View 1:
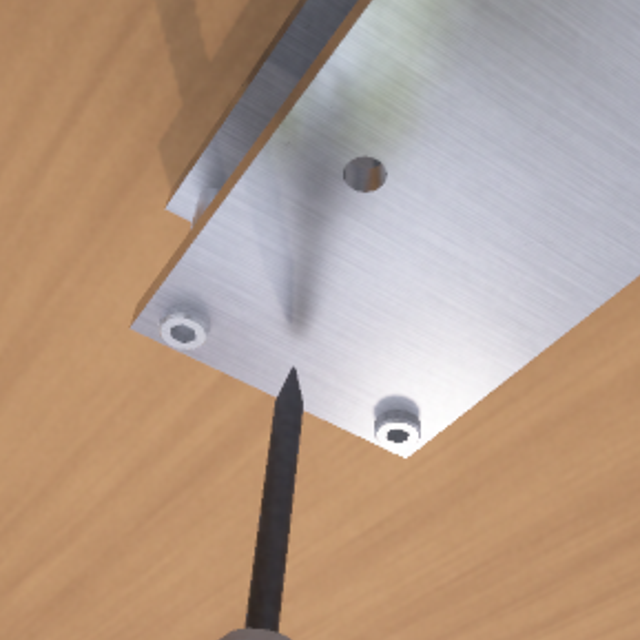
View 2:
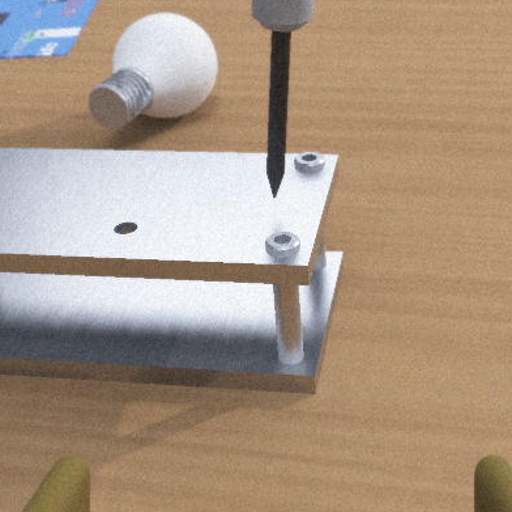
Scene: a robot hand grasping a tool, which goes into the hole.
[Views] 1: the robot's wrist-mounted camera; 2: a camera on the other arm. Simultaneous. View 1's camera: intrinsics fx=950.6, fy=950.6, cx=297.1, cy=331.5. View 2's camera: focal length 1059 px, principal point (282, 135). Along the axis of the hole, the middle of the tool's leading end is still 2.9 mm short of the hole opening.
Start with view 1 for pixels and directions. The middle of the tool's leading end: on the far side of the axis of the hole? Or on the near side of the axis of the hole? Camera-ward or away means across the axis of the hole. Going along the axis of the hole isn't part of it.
Far side

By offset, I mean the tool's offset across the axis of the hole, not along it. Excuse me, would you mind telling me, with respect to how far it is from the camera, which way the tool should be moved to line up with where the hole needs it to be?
Nearer the camera

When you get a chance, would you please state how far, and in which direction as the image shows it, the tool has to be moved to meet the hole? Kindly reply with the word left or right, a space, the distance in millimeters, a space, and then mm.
right 6.0 mm

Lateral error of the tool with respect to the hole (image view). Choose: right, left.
Left

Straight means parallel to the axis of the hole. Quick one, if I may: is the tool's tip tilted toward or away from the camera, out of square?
Toward

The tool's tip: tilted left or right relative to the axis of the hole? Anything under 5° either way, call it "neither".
neither
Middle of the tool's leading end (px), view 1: (293, 368)
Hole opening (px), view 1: (364, 174)
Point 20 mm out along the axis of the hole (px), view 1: (356, 303)
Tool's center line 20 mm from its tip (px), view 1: (276, 508)
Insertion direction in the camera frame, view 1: [0.09, -0.72, 0.69]
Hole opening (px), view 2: (125, 228)
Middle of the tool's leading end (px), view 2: (274, 197)
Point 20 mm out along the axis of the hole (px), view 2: (112, 136)
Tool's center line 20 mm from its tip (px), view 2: (278, 103)
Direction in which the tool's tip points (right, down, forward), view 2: [-0.04, 0.92, 0.40]
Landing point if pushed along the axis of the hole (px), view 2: (275, 210)
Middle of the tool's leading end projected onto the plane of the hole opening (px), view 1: (295, 351)
